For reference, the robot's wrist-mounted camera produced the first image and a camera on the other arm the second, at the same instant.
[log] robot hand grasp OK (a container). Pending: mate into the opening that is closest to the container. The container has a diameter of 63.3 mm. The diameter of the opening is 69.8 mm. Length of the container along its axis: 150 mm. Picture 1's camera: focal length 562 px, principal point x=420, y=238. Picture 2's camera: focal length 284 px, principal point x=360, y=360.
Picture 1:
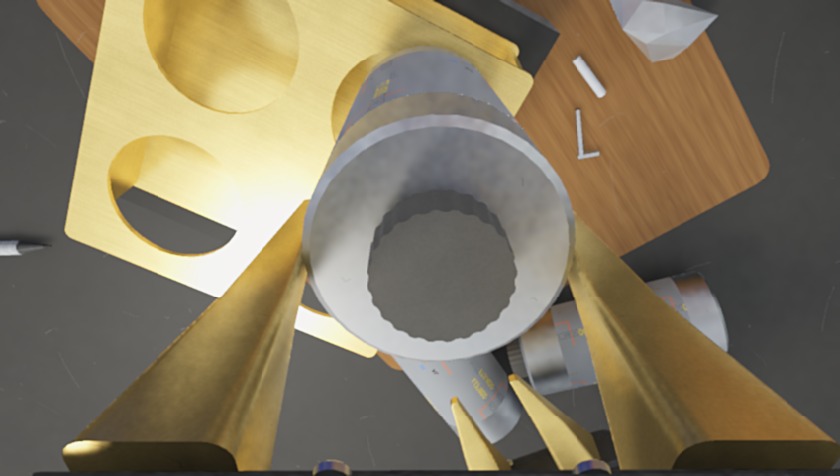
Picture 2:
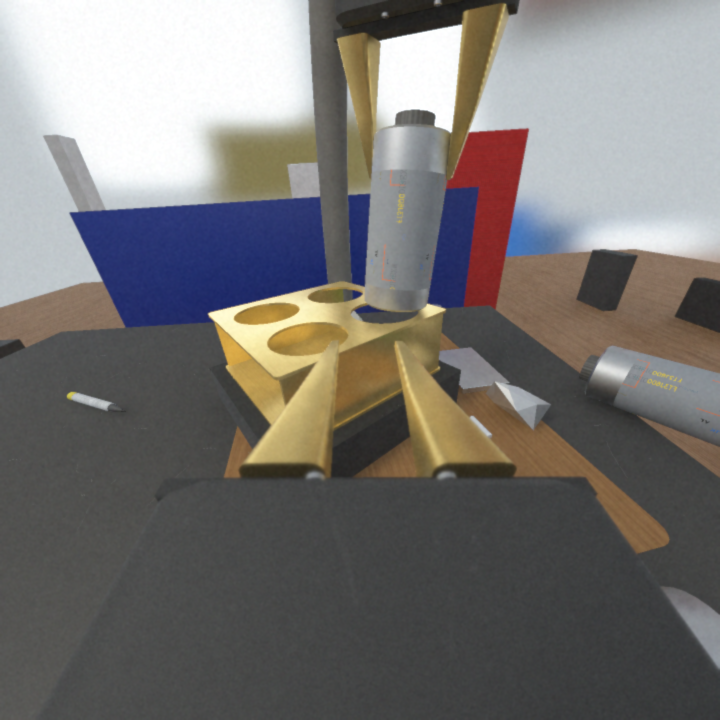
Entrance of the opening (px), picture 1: x=404, y=125
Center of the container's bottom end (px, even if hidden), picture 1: x=424, y=118
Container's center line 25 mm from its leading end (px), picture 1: x=425, y=132
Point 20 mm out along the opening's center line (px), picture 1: x=400, y=140
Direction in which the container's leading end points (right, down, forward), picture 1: [-0.02, -0.42, 0.91]
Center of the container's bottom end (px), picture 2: x=395, y=303
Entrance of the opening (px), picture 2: x=384, y=310
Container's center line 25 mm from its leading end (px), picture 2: x=397, y=278
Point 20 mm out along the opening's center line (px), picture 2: x=384, y=291
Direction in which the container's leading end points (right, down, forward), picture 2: [-0.05, 0.89, 0.45]
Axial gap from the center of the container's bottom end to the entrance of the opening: 7.2 mm
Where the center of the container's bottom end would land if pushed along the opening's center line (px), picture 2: x=395, y=310
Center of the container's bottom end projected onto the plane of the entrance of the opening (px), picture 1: x=425, y=114
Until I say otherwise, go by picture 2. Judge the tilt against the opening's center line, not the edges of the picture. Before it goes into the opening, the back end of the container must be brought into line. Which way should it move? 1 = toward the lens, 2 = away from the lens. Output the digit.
1
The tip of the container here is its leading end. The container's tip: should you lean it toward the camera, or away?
away
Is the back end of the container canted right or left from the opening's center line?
Right
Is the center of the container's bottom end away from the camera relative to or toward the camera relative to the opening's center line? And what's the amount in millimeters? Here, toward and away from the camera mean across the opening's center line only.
1.9 mm away
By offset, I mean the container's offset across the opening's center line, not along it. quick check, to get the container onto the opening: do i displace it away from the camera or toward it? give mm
toward the camera, 1.9 mm
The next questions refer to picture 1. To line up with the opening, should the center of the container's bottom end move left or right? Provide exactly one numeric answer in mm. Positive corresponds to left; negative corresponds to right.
8.4
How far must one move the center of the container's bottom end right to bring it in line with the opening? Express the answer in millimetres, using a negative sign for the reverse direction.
-8.4
